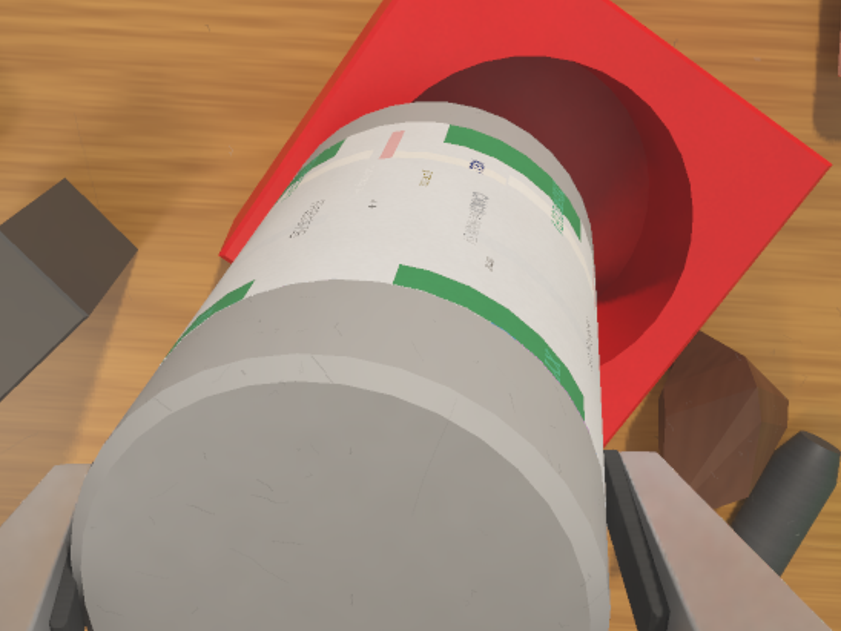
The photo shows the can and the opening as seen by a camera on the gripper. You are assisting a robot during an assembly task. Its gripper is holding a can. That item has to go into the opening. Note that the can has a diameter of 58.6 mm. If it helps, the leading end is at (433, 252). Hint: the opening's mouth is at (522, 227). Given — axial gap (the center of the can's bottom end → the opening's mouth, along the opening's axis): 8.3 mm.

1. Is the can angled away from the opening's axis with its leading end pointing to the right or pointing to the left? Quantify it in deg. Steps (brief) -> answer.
Leading end at (433, 252)
50 mm back along its center line: (397, 373)
If it were straight, that would be at (458, 331)
The difference has a component of 59.8 px to the left
At about 6.79 px/mm, that's 59.8 / 6.79 = 8.8 mm
Its back end leans asin(8.8 / 50) = 10° that way, so its leading end points to the right
=> 10 degrees right
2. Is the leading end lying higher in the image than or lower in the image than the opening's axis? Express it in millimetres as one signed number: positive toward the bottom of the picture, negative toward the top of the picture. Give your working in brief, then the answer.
Leading end at (433, 252), opening at (522, 227)
Gap along the axis ≈ 8.3 mm
Pushed straight in, it lands at (429, 243)
Its miss has a component of 15.4 px toward the bottom of the picture
Scale that way ≈ 5.05 px/mm
Offset = 15.4 / 5.05 = 3.0 mm
=> 3.0
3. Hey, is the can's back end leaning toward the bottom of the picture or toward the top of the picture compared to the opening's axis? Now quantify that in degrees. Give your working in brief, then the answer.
Leading end at (433, 252)
50 mm back along its center line: (397, 373)
If it were straight, that would be at (458, 331)
The difference has a component of 44.7 px toward the bottom of the picture
At about 6.46 px/mm, that's 44.7 / 6.46 = 6.9 mm
Its back end leans asin(6.9 / 50) = 8° that way, so its leading end points toward the top of the picture
=> 8 degrees down
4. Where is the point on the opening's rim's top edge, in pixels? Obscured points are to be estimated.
(530, 56)
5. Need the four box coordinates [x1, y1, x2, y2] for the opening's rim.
[354, 56, 692, 387]
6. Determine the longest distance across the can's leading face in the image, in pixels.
292
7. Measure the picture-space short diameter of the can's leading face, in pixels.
269
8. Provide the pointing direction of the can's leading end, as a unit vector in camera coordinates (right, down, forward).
[0.19, -0.39, 0.90]
